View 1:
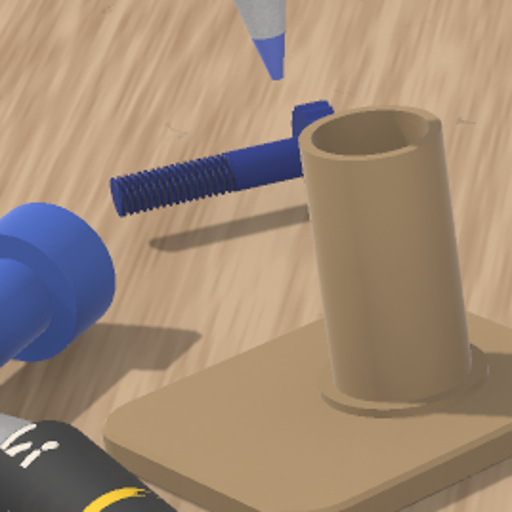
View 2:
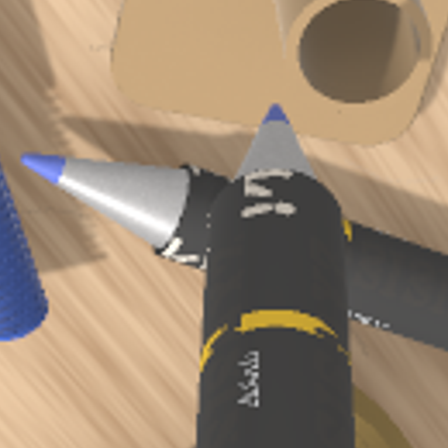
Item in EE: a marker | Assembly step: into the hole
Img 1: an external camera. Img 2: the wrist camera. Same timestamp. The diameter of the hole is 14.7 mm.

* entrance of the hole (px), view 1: (370,132)
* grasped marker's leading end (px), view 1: (277,78)
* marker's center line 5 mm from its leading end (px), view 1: (269,40)
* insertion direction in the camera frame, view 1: [0.06, 0.88, 0.48]
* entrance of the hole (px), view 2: (359,50)
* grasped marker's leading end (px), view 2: (275,109)
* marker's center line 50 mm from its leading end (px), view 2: (275,389)
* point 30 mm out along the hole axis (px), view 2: (395,191)
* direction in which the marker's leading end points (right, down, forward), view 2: [0.00, -0.55, 0.84]
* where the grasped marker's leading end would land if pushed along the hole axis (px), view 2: (270,79)
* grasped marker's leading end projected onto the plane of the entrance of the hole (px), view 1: (285,130)

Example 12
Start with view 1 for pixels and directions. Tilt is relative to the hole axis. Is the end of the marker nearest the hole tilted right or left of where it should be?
right

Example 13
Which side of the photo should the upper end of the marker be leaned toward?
The right.

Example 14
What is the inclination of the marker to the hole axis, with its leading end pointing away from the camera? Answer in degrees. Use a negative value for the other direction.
-3

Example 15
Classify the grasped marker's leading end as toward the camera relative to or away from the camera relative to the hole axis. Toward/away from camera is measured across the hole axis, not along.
away

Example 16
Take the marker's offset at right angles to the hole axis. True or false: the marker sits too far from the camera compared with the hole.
True

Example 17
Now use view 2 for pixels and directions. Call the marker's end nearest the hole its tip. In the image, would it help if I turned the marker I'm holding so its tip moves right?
No

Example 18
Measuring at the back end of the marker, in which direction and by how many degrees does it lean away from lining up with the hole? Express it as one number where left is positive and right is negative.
+5°
